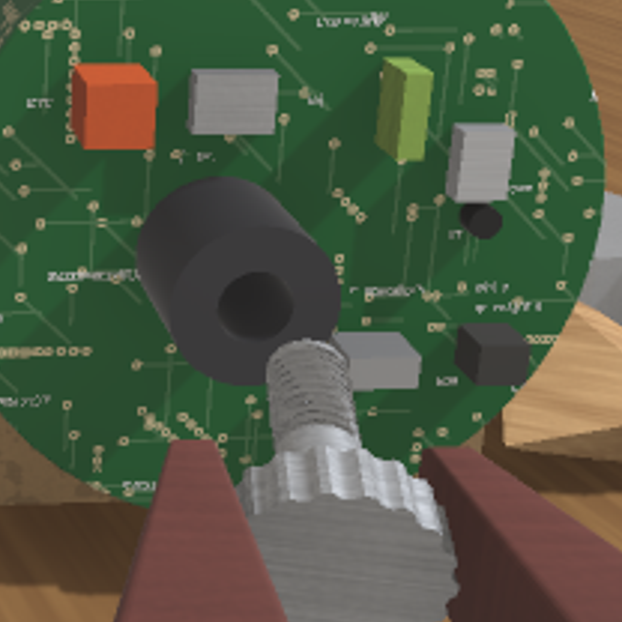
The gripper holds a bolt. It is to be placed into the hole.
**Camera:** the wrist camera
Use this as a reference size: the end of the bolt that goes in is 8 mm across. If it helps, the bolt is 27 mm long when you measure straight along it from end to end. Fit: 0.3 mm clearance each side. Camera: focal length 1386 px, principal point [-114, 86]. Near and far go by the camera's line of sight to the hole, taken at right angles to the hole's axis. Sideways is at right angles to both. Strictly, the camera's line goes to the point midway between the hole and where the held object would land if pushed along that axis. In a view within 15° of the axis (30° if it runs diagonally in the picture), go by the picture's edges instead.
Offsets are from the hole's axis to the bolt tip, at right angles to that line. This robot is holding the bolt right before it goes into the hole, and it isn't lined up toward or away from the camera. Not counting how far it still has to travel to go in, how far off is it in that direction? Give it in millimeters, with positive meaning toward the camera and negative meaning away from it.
+0.7 mm

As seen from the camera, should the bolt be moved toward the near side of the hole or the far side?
far

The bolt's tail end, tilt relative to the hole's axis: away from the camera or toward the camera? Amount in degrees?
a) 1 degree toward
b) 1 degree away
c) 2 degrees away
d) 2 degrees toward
c

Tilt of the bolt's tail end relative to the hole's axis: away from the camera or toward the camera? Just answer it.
away

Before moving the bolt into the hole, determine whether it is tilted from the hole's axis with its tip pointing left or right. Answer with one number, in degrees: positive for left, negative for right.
-18

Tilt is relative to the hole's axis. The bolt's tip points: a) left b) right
b

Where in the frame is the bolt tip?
[306, 369]

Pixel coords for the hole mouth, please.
[255, 307]

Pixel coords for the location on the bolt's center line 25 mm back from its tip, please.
[334, 562]

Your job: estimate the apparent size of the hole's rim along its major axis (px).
78 px

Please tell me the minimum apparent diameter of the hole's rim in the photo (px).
69 px

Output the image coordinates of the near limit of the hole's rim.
[235, 279]

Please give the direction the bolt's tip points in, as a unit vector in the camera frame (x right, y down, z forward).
[0.17, -0.47, 0.86]

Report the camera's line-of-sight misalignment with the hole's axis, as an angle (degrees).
31 degrees

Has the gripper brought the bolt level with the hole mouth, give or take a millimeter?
no

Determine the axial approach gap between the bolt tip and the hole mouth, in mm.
15.9 mm

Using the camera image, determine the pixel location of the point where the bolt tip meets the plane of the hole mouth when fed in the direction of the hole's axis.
[255, 300]
